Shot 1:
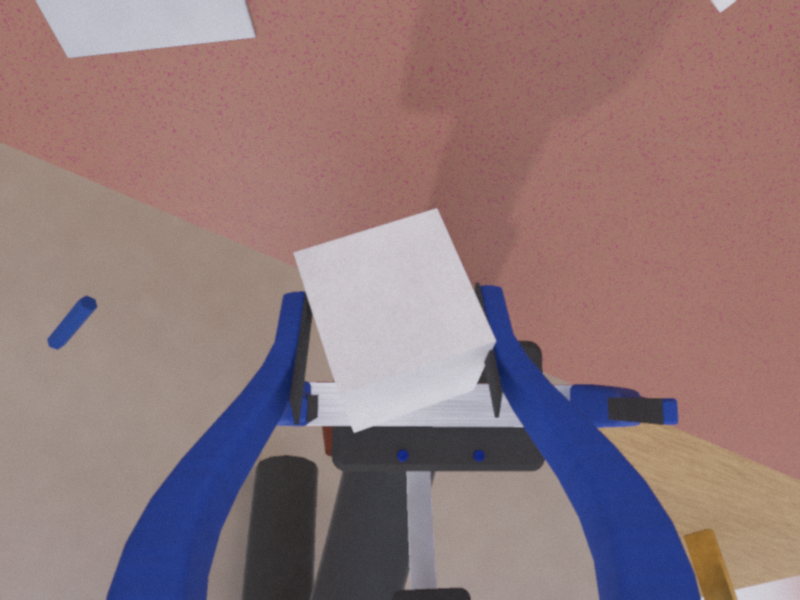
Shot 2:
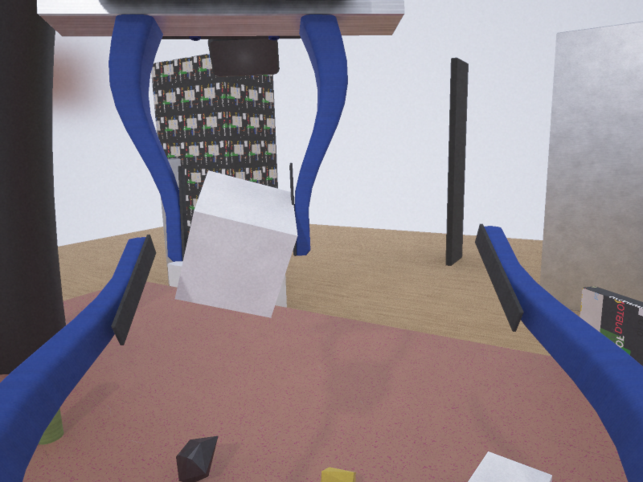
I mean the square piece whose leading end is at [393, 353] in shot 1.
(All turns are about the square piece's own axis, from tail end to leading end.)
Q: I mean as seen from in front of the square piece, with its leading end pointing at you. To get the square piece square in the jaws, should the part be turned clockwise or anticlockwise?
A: anticlockwise
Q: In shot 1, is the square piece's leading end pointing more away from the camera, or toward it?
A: away
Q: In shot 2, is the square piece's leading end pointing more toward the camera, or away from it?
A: toward
